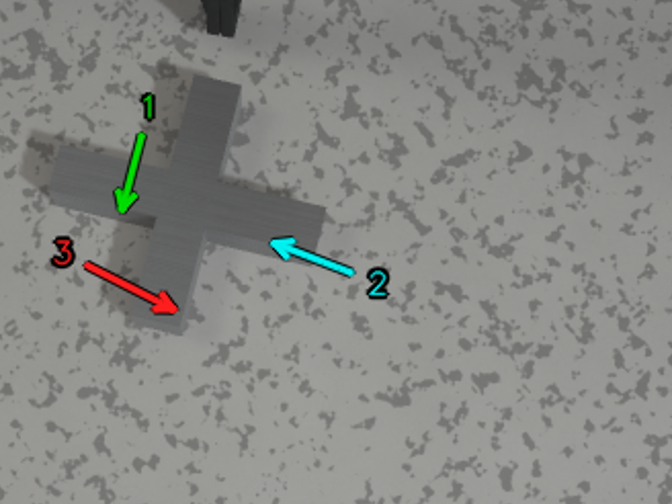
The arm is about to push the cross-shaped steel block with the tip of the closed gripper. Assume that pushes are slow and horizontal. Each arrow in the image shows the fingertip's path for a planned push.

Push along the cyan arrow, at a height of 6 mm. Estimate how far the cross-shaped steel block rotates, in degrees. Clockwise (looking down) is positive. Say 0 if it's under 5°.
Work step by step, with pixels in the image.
The push goes from [351, 272] to [274, 243].
In the image, it goes mostly left.
The center of mass is at [188, 206].
The push's line passes through the center of mass.
Pushing left, through the center of mass, slides it with almost no turn.
Answer: 0
